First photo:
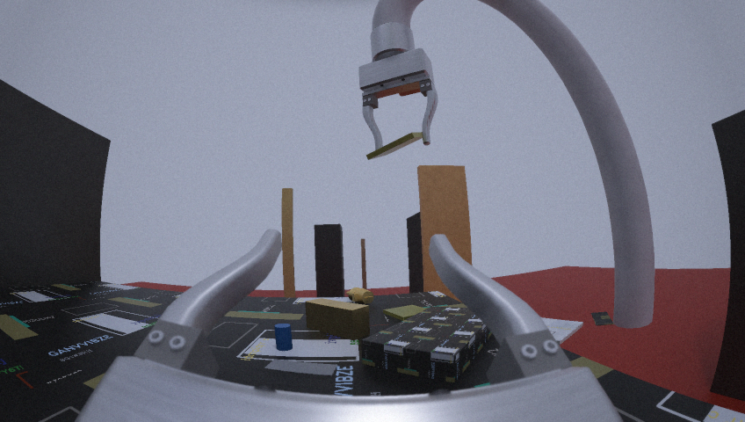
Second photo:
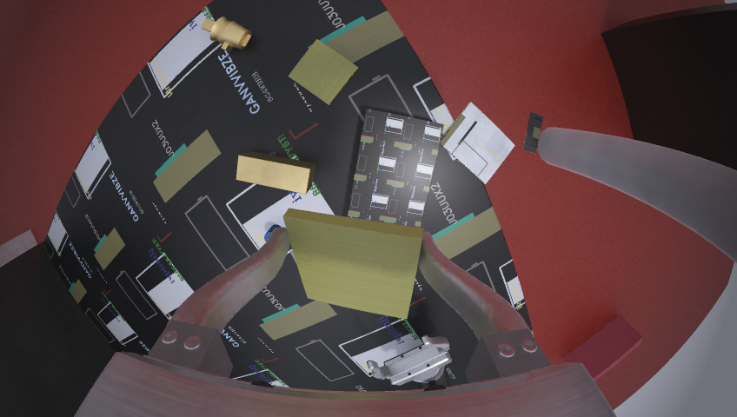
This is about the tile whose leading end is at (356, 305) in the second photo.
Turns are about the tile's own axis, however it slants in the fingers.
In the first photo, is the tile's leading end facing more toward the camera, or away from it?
toward

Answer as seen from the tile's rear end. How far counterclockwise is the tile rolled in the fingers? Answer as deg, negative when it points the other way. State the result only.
-15

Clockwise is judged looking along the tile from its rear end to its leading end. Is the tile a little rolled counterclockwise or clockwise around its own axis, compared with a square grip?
clockwise

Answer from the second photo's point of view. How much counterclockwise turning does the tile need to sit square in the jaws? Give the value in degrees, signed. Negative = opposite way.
15
